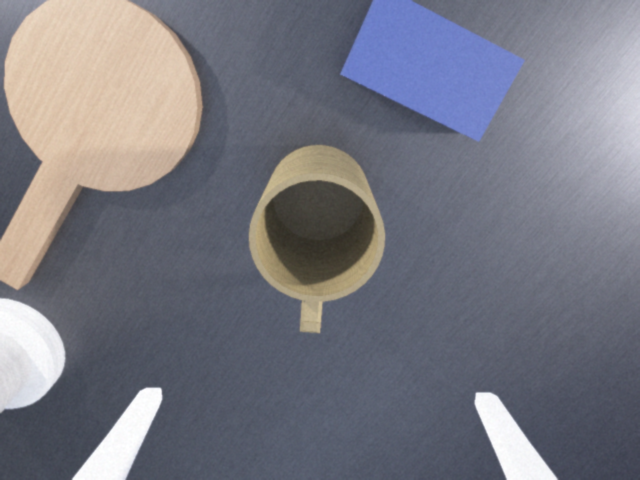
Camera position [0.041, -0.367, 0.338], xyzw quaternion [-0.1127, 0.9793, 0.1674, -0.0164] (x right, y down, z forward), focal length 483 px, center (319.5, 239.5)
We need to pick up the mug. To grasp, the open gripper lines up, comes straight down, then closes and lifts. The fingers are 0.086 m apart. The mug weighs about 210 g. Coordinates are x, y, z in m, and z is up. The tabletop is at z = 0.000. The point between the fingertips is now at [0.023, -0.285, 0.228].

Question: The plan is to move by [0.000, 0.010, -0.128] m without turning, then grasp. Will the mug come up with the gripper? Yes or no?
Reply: No

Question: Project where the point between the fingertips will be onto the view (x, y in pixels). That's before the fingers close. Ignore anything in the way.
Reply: [316, 258]

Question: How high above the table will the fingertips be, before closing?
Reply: 0.100 m
